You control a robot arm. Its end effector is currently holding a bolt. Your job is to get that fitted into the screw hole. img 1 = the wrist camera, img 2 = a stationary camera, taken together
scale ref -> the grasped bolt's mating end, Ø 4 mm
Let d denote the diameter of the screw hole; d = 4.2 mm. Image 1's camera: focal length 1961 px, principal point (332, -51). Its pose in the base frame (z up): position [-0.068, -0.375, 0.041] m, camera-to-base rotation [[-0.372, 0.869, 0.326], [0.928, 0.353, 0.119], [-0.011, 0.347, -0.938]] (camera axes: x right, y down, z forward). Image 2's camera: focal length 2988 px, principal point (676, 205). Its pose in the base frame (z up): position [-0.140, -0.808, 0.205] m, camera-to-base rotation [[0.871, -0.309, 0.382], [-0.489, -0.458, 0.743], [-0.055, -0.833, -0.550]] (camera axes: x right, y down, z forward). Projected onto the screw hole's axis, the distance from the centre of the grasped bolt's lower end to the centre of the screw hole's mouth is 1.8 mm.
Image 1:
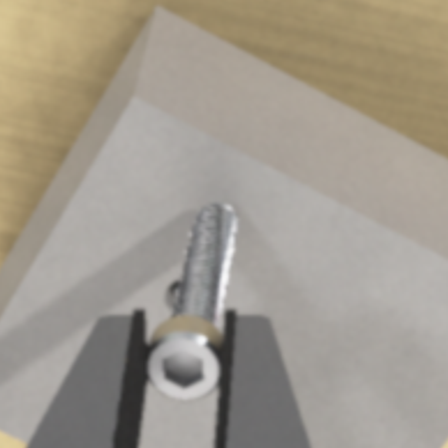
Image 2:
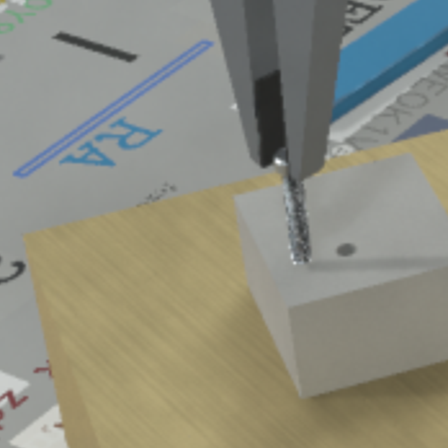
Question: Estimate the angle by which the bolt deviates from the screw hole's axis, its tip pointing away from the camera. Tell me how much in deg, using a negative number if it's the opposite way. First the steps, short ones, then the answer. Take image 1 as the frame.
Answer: Tip at (217, 221)
20 mm back along its center line: (189, 342)
If it were straight, that would be at (200, 342)
The difference has a component of 1.6 px away from the camera
At about 10.97 px/mm, that's 1.6 / 10.97 = 0.1 mm
Its rear end leans asin(0.1 / 20) = 0° that way
Final answer: 0
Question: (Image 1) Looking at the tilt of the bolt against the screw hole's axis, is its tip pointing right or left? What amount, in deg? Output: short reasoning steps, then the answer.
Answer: Tip at (217, 221)
20 mm back along its center line: (189, 342)
If it were straight, that would be at (200, 342)
The difference has a component of 10.4 px left
At about 12.73 px/mm, that's 10.4 / 12.73 = 0.8 mm
Its rear end leans asin(0.8 / 20) = 2° that way, so its tip points right
Final answer: Right, 2 degrees
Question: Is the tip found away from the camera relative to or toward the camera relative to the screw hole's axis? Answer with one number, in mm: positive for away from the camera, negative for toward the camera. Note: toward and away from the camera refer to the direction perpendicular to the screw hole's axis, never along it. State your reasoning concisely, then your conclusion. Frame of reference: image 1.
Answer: Image 1: tip at (217, 221), screw hole at (188, 298)
Image 2: tip at (301, 259), screw hole at (346, 249)
Let g be the gap along the axis, d the offset away from image 1's camera, and s the offset to the right in image 1
s ≈ 1.5 mm
In image 1 it looks -7.0 mm out along the axis: 0.51 g + 0.86 d - 0.01 s = -7.0
In image 2 it looks -0.6 mm out along the axis: 0.83 g + 0.3 d + 0.46 s = -0.6
Solving: g = 1.8 mm, d = -9.2 mm
Final answer: -9.2
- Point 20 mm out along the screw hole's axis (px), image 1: (168, 424)
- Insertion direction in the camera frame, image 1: [0.01, -0.35, 0.94]
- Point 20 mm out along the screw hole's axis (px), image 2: (334, 161)
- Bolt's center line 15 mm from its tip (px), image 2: (294, 193)
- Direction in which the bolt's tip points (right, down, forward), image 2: [0.02, 0.82, 0.57]
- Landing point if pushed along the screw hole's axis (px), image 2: (303, 266)
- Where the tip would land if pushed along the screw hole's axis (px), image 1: (218, 211)
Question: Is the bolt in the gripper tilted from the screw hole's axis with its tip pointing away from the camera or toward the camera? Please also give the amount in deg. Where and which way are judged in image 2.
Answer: Away, 2 degrees
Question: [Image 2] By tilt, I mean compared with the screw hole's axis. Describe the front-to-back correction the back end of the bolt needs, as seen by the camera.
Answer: Leaning away from the camera
